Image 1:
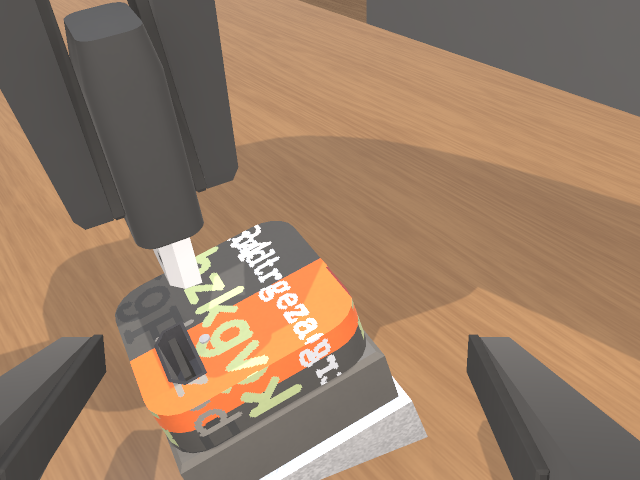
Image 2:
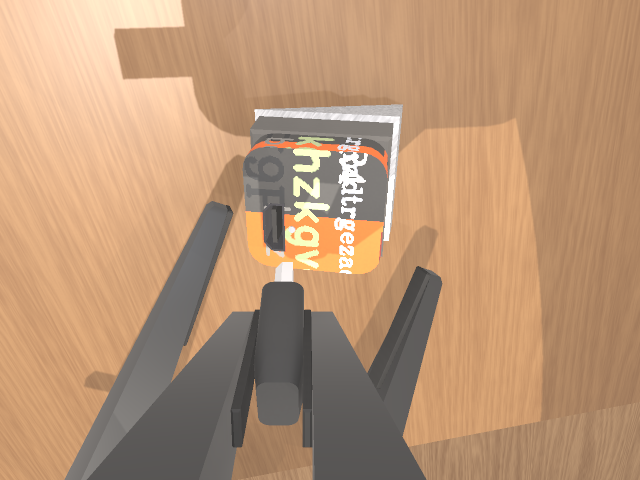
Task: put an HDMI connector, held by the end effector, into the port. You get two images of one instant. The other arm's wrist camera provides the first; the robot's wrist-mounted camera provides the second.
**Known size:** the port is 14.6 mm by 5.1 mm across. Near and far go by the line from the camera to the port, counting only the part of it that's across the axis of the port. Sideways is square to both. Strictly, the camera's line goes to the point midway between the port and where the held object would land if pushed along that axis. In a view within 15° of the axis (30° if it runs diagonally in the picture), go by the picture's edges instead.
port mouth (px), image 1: (177,354)
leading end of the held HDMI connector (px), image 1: (176,264)
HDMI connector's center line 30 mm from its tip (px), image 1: (122,88)
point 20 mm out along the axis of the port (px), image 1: (128,272)
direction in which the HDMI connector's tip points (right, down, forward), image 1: [0.12, 0.80, 0.59]
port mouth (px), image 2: (273,227)
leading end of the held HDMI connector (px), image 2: (284,283)
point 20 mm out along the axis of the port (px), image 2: (257,266)
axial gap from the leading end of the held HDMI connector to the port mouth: 20 mm
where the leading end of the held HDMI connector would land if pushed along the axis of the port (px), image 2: (298,243)
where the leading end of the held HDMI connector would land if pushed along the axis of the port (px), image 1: (222,349)
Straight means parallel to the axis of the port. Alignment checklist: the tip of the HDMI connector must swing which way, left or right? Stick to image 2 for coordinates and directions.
right
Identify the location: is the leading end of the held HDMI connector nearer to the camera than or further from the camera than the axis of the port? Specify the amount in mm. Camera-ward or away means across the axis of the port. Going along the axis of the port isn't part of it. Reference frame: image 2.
further, 2 mm
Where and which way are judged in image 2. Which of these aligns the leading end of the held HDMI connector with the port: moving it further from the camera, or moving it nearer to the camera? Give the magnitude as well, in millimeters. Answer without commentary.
nearer, 2 mm
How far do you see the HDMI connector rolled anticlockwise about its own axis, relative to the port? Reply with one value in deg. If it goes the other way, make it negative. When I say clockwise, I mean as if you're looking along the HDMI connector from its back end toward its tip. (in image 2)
0
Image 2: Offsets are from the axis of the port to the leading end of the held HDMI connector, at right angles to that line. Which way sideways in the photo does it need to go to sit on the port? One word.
left
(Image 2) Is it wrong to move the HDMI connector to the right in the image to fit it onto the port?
Yes
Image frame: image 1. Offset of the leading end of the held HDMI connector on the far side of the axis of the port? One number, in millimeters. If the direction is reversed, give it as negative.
-5
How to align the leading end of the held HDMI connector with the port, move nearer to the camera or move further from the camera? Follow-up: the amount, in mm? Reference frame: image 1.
further, 5 mm
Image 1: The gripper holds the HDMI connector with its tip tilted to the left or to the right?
The tip is tilted to the left.
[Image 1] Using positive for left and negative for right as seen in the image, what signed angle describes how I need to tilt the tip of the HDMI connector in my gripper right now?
-9°
